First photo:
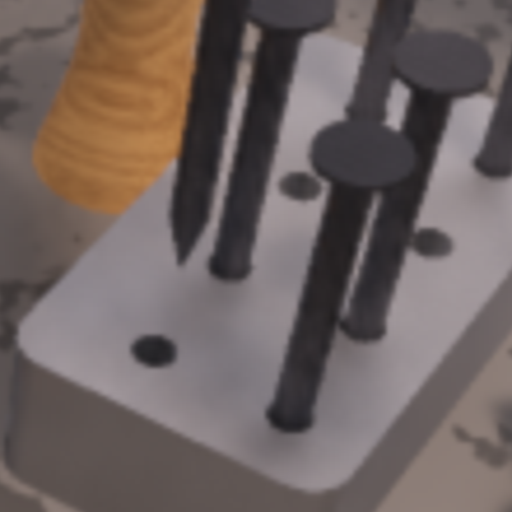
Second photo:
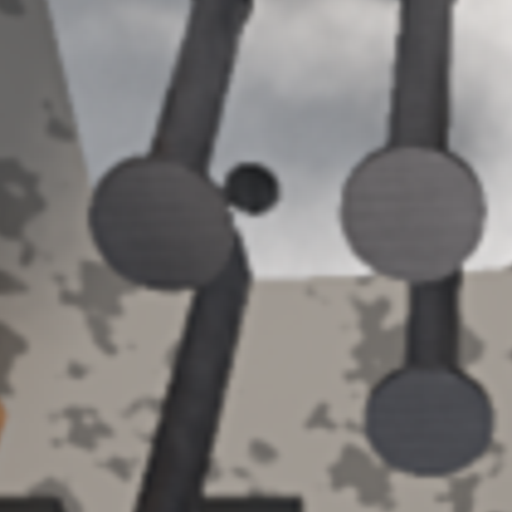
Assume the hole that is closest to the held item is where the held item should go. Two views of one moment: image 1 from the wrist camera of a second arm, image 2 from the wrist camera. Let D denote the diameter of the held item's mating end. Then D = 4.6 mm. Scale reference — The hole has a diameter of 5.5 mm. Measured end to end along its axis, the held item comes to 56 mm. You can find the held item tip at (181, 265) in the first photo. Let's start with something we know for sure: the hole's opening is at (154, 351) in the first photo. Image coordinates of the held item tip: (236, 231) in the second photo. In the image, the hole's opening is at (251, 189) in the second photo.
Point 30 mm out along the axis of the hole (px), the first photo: (194, 138)
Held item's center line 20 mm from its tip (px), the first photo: (207, 114)
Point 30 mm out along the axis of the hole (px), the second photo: (213, 382)
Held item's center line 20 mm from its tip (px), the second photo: (203, 365)
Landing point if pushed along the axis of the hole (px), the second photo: (250, 165)
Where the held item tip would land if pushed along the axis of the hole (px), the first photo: (166, 339)
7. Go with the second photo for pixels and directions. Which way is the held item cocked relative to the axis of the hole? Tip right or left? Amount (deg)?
1° right
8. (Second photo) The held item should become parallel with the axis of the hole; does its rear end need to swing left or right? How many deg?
1° right
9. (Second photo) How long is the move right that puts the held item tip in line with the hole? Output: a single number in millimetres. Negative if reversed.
0.6
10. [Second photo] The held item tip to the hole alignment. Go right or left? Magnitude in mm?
0.6 mm right
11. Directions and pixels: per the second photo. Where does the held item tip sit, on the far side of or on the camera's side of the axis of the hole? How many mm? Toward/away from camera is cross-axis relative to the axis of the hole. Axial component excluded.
2.3 mm to the camera's side
